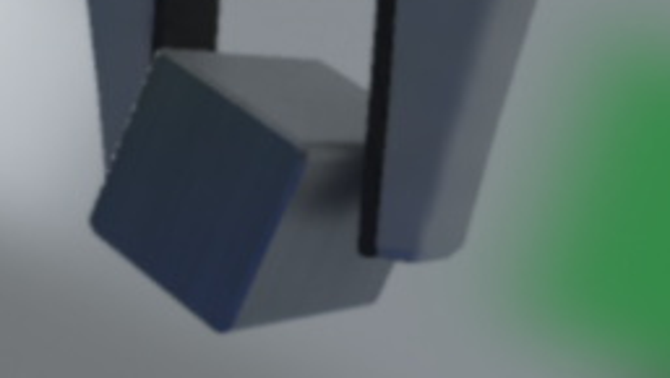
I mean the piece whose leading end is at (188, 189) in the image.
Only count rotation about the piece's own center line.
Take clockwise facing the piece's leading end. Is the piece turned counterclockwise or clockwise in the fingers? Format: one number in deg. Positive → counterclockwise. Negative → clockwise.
-24
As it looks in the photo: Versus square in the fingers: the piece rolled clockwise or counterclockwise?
Clockwise
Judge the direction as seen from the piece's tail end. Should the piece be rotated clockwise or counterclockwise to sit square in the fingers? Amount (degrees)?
24° clockwise
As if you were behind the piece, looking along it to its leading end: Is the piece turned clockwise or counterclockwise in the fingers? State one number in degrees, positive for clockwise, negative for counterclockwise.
-24
